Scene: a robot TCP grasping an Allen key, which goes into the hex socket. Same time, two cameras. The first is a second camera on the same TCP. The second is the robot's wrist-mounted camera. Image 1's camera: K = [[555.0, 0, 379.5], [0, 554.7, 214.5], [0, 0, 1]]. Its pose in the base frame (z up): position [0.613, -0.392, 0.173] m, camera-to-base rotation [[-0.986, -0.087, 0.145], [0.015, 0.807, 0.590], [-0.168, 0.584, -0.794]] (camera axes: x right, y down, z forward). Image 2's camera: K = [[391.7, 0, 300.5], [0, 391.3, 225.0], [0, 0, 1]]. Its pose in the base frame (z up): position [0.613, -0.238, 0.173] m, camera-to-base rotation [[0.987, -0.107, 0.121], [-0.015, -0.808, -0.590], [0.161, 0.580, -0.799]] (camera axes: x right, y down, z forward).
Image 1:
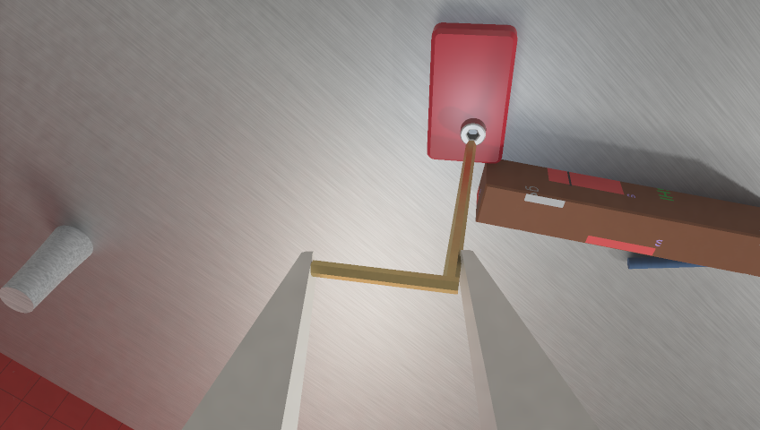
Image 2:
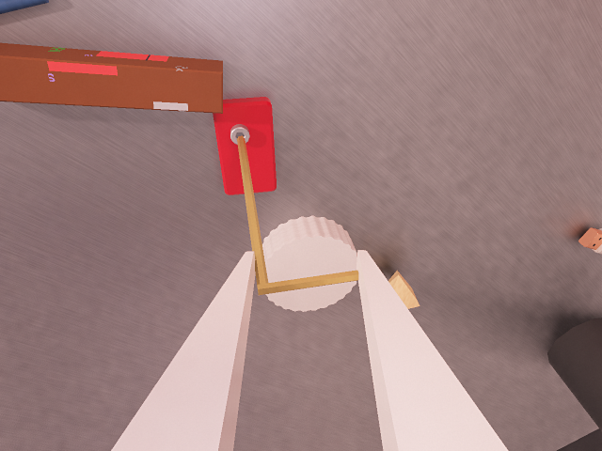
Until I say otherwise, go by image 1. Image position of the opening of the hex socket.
[472, 135]

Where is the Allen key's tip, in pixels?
[471, 144]

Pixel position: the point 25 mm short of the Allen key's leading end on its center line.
[466, 175]

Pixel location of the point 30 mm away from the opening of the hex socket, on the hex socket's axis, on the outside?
[468, 185]

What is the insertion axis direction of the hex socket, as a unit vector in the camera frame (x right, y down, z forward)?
[0.17, -0.58, 0.79]

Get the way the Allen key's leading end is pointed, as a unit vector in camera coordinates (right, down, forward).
[0.20, -0.45, 0.87]

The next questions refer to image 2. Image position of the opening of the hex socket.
[240, 136]

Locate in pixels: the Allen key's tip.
[240, 138]

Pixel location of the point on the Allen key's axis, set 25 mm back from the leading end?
[246, 174]

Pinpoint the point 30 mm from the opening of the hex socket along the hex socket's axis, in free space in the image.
[243, 168]

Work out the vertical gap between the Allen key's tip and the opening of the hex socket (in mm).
4.5

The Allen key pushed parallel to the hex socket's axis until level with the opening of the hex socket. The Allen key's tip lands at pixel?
[240, 134]

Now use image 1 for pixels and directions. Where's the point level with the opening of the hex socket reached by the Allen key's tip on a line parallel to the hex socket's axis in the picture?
[471, 137]

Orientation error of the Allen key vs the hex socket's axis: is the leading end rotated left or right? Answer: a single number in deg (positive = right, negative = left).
1

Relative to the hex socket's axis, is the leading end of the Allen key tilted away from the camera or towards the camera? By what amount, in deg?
9 deg away

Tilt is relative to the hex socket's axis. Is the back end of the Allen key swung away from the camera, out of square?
No

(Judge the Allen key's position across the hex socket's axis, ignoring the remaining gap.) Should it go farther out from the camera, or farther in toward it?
Farther in toward the camera, 1.0 mm.

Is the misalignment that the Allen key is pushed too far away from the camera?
Yes
